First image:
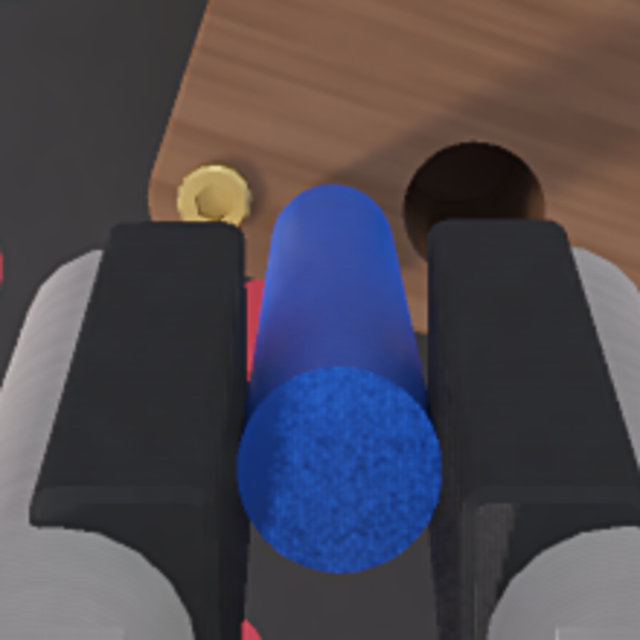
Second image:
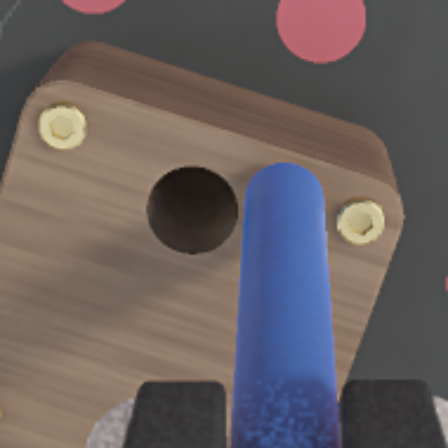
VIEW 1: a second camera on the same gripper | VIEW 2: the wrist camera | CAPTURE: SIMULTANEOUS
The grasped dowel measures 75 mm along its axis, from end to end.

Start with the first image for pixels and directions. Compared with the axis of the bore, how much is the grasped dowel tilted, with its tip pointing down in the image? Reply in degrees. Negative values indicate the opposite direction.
7
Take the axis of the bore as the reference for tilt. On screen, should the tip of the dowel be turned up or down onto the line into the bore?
up
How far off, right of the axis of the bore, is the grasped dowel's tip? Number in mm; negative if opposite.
-12
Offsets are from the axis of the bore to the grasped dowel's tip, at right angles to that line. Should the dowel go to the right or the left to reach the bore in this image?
The right
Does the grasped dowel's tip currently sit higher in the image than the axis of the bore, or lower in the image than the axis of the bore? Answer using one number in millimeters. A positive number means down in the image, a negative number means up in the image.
2
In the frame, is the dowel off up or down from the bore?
down
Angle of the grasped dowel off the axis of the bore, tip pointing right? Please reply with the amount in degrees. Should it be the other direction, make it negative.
0
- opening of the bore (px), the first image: (474, 211)
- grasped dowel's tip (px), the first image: (332, 245)
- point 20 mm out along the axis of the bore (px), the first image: (492, 279)
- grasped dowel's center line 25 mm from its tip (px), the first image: (333, 296)
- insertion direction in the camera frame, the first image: [0.03, -0.10, 0.99]
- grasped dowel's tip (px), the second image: (284, 199)
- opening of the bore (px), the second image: (192, 210)
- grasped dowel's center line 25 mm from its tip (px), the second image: (284, 290)
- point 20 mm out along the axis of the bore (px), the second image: (182, 261)
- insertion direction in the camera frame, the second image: [0.03, -0.26, 0.97]
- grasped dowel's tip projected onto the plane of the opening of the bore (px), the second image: (284, 193)
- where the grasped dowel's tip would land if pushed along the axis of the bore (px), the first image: (332, 237)
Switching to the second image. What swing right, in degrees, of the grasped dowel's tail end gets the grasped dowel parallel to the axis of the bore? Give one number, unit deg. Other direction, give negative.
-1
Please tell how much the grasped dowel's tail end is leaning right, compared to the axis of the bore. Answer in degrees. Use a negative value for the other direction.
1
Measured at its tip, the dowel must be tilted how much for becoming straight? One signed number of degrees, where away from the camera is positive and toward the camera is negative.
+7°
